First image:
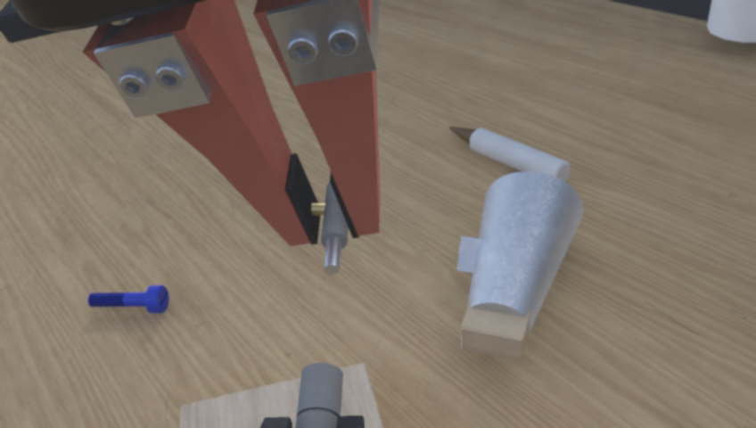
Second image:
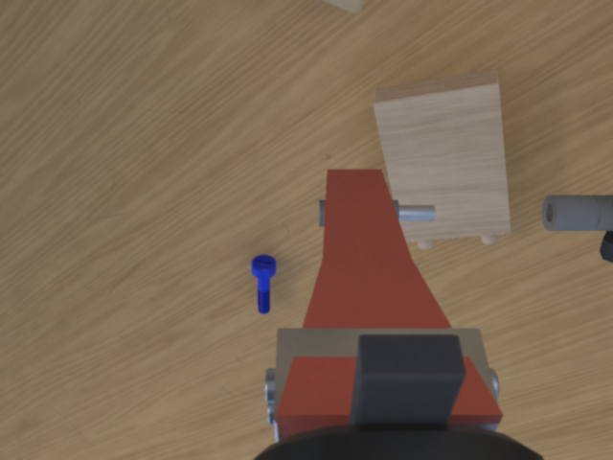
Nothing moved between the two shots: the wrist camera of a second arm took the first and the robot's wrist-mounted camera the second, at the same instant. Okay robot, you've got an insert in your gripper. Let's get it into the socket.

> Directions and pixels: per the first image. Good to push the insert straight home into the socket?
Yes. It's lined up and straight, so guide it straight in.
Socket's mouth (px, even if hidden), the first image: (322, 373)
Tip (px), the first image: (331, 269)
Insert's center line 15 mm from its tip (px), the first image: (335, 226)
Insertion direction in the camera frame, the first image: [-0.02, 0.72, -0.69]
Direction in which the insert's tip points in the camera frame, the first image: [-0.02, 0.72, -0.69]
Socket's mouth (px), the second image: (549, 213)
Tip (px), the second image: (433, 213)
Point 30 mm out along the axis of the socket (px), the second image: (433, 213)
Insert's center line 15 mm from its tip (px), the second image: (376, 213)
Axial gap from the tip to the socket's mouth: 30.0 mm
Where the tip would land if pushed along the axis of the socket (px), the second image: (549, 213)
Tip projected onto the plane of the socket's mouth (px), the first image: (322, 373)
